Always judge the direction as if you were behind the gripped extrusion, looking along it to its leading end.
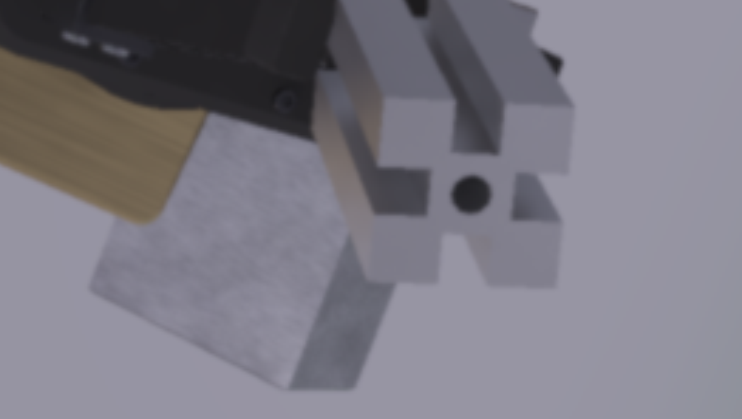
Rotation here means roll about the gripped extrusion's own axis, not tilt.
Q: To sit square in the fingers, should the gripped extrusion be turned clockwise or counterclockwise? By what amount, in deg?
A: counterclockwise, 18°
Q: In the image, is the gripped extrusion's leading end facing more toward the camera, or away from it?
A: toward
